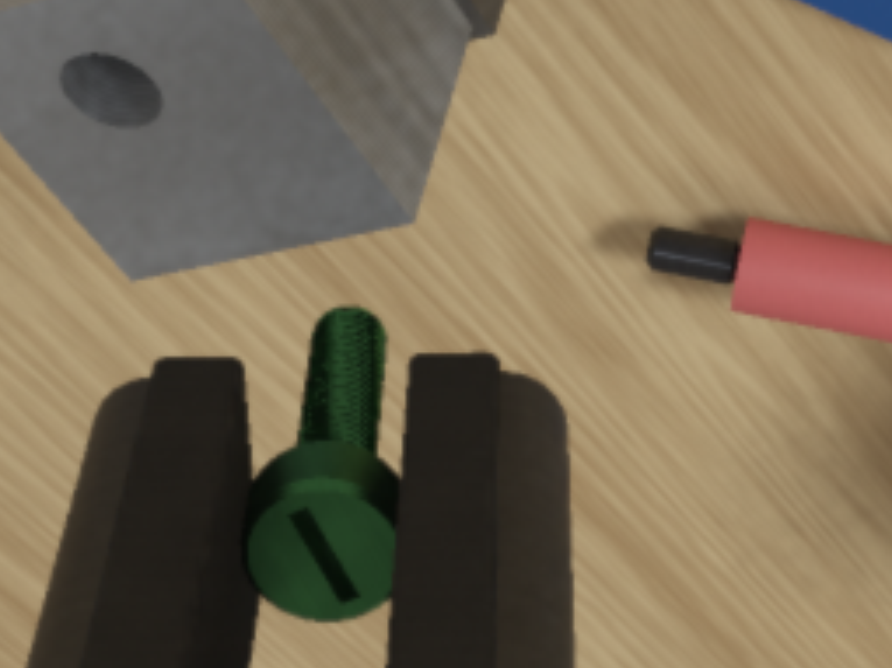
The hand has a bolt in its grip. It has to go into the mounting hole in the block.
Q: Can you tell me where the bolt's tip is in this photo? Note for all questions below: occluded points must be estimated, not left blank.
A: (349, 337)
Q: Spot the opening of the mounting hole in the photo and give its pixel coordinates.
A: (111, 91)
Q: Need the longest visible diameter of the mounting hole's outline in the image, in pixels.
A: 108
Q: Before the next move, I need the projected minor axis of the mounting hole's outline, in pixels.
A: 67
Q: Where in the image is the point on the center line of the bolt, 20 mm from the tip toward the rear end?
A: (334, 467)
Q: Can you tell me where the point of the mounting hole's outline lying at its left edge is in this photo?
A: (60, 72)
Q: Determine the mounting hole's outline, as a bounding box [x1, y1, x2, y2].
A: [60, 53, 162, 127]
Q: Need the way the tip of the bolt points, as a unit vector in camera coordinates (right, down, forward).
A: [-0.02, -0.52, 0.85]
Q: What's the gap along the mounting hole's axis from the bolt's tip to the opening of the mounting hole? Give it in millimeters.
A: 3 mm
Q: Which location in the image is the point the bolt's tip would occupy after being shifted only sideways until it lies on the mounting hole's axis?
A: (100, 117)
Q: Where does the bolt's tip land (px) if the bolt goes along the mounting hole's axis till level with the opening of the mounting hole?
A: (357, 311)
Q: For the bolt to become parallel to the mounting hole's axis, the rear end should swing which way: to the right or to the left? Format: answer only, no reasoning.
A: Left
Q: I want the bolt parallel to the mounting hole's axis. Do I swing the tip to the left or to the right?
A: Right
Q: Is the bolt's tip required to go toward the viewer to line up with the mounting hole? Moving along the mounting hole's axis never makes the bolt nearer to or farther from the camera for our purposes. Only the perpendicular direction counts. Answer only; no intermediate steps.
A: Yes
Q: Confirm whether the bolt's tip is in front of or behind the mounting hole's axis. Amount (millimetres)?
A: 15 mm behind
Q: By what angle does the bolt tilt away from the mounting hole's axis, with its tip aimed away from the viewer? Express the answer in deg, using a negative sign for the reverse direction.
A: +27
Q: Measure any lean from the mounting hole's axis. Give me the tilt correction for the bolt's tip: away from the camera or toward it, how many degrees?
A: Toward the camera, 27°
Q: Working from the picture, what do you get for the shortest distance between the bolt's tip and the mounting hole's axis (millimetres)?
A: 27
